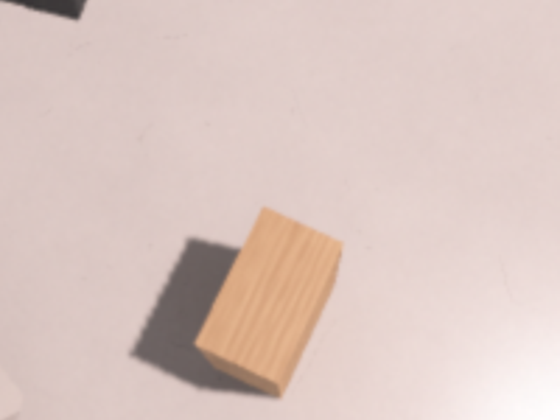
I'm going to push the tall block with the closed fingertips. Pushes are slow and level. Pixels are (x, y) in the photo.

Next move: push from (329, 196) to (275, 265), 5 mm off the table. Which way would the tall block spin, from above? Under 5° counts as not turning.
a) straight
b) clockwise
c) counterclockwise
c
